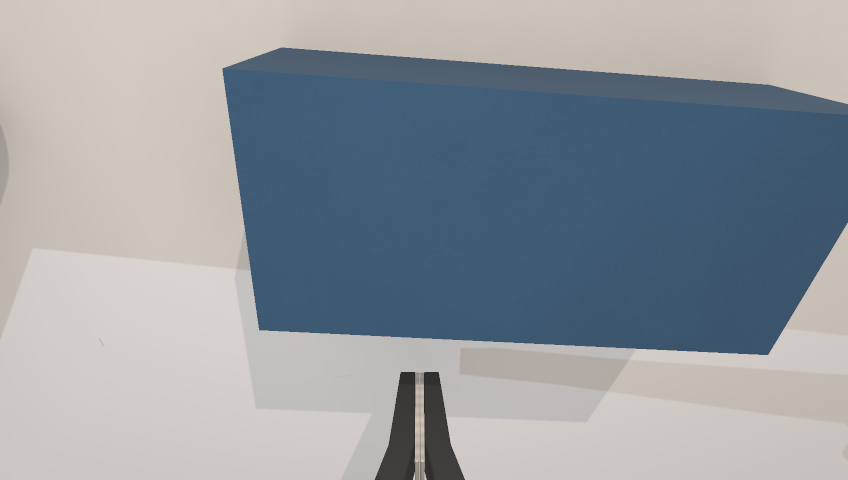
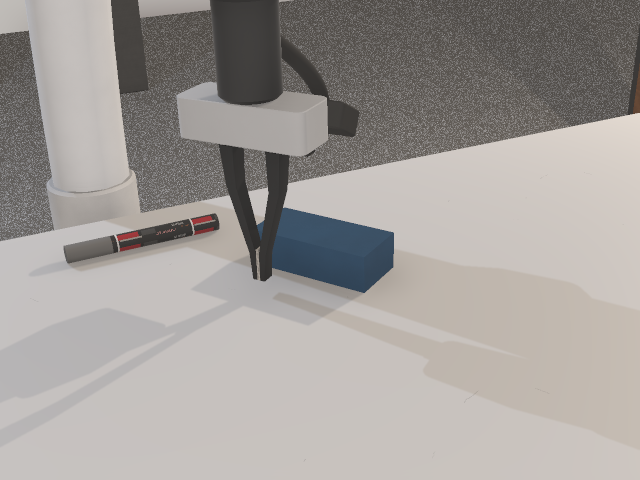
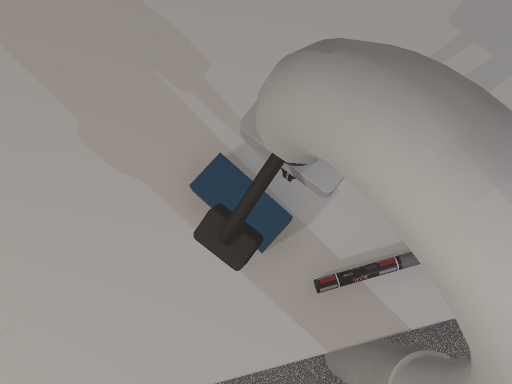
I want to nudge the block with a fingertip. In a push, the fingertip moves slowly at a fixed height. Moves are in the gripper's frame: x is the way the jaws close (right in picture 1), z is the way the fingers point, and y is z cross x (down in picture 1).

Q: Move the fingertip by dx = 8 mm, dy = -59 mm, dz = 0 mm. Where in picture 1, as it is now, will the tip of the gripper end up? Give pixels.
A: (456, 201)

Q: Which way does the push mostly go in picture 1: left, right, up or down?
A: up

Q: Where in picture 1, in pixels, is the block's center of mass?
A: (525, 202)

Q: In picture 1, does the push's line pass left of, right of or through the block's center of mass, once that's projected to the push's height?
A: Left of it

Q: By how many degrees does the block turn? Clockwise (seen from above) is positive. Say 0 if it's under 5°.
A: 17
